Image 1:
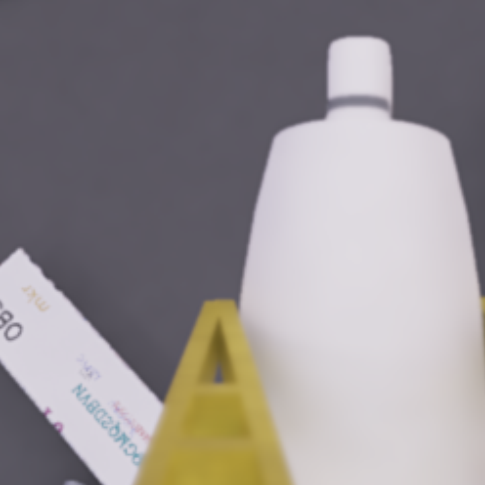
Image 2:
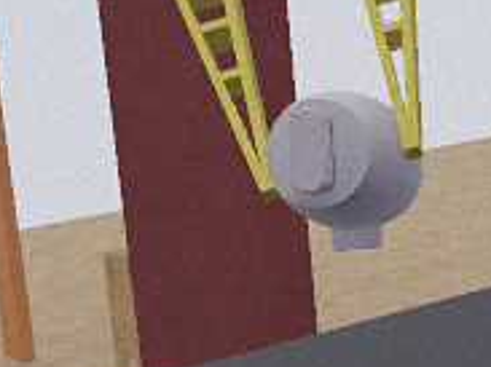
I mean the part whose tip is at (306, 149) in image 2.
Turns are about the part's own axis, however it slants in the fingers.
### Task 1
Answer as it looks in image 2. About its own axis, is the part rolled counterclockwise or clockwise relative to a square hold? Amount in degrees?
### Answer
clockwise, 13°

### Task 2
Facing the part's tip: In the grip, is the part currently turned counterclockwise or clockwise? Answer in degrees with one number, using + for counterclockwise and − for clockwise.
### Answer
-13

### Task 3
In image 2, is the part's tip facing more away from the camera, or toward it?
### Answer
toward

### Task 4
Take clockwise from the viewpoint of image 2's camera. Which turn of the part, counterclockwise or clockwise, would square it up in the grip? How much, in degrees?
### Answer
counterclockwise, 13°

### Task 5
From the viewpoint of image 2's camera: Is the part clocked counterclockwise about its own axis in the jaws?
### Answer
no
